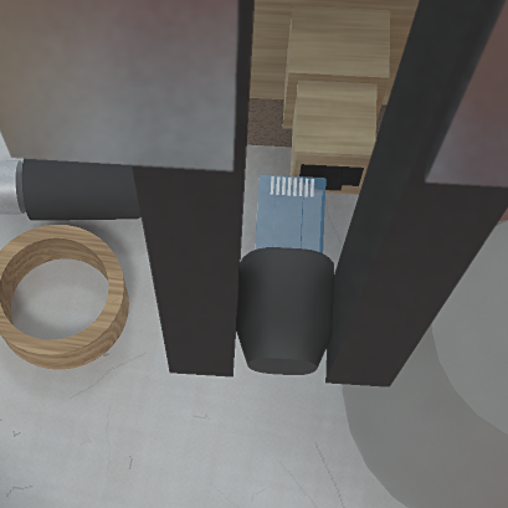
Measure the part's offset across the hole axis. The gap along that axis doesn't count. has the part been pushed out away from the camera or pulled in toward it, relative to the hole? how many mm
pulled in toward the camera, 13.3 mm
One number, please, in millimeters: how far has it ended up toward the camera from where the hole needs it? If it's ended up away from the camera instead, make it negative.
+13.3 mm
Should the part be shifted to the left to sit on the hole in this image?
No
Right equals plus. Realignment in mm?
7.2 mm
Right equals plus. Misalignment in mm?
-7.2 mm
